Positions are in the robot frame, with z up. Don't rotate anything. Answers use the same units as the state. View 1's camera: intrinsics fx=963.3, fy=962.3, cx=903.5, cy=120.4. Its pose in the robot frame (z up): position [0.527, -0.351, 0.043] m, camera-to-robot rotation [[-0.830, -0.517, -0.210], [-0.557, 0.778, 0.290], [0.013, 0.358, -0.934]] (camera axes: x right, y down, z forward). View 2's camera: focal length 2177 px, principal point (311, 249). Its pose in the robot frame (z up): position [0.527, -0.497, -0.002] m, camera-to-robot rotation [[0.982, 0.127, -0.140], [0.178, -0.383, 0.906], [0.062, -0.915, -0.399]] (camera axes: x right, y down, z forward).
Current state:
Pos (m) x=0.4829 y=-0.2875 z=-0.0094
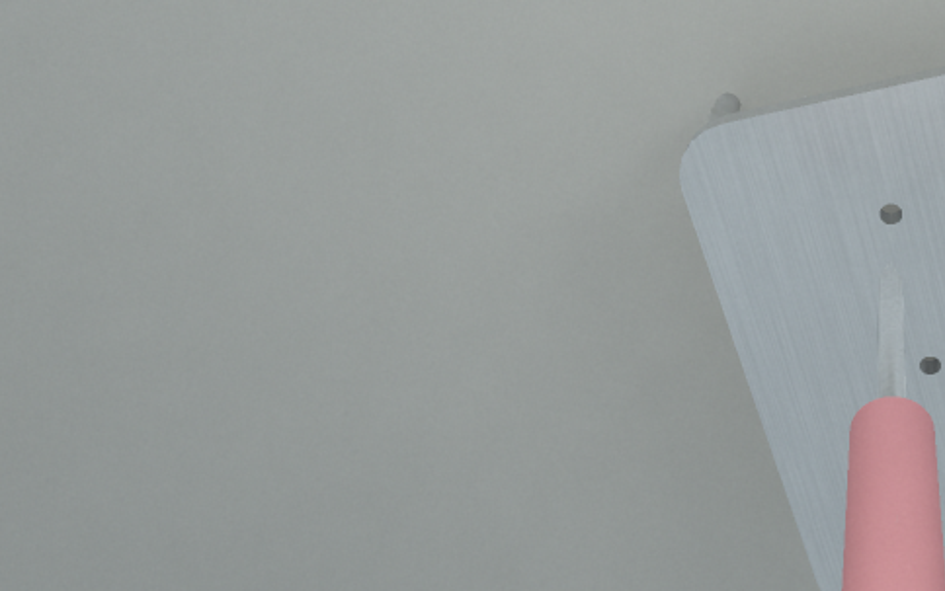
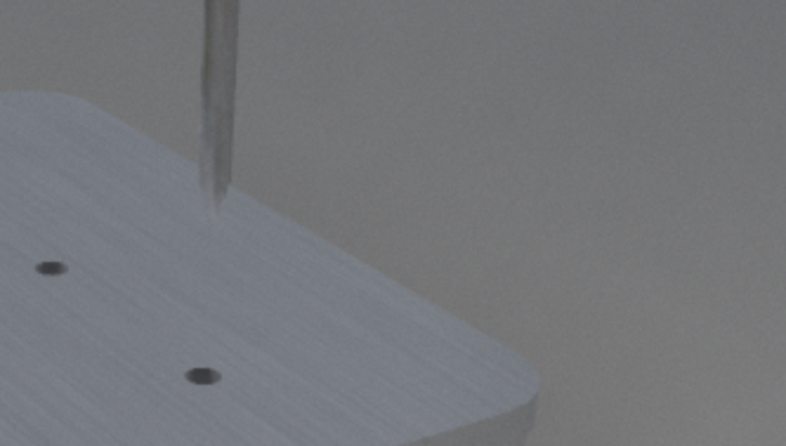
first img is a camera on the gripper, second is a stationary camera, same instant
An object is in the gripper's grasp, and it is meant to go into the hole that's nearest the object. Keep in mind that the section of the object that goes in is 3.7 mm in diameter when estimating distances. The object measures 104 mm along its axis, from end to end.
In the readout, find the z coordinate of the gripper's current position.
-0.0094 m
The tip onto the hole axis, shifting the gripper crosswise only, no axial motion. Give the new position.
x=0.4827 y=-0.2875 z=-0.0094
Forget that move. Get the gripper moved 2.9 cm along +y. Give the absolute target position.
x=0.4829 y=-0.2585 z=-0.0094
